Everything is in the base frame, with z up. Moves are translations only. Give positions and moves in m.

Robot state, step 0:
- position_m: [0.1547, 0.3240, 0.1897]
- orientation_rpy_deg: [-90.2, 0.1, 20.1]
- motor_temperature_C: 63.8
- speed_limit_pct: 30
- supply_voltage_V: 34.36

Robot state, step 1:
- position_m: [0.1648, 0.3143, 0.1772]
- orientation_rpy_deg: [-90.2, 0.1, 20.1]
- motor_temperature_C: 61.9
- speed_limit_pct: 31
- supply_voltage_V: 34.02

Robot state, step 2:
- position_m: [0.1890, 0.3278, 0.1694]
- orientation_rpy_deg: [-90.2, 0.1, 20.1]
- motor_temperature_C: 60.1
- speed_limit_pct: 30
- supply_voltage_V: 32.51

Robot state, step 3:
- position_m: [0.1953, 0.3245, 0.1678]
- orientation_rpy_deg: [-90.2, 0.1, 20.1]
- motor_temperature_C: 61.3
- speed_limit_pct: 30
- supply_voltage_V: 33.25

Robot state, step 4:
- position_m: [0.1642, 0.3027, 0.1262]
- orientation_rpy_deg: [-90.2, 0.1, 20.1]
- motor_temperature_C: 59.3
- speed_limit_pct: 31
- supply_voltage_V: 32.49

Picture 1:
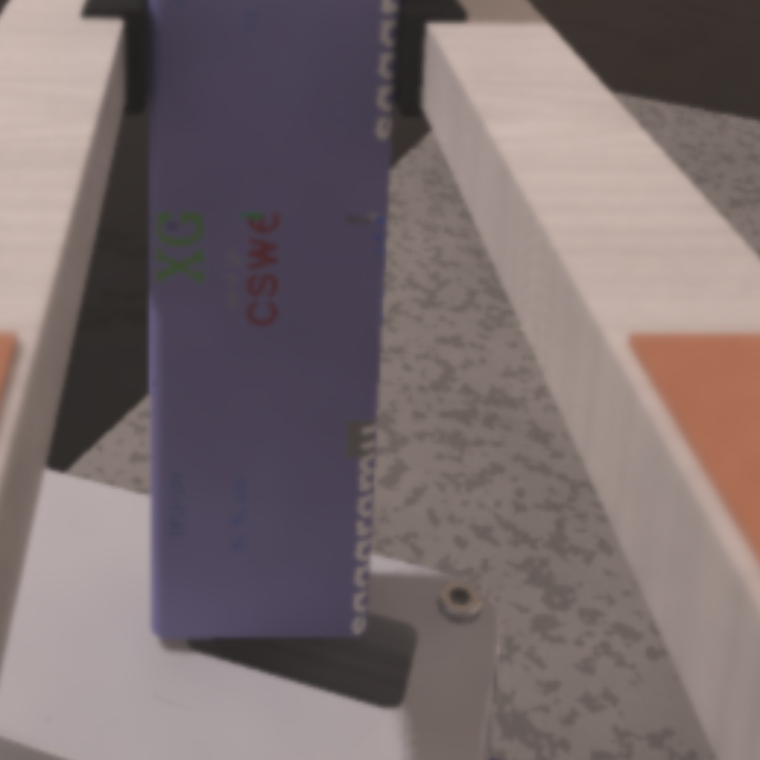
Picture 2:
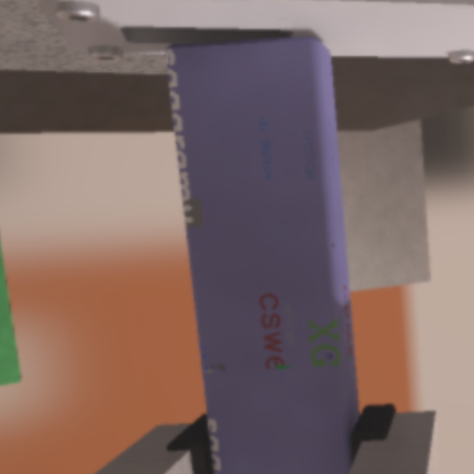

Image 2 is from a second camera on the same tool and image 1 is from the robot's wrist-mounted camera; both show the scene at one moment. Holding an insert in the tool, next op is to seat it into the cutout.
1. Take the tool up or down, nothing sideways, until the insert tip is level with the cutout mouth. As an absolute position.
[0.1642, 0.3027, 0.1250]
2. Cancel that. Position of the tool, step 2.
[0.1890, 0.3278, 0.1694]
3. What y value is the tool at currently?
0.3027 m
